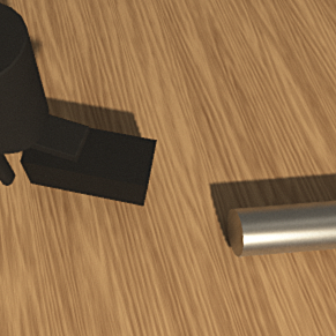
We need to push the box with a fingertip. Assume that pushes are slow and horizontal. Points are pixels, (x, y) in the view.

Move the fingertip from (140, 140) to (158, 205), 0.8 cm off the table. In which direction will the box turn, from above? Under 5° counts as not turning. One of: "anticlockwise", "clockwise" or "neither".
clockwise
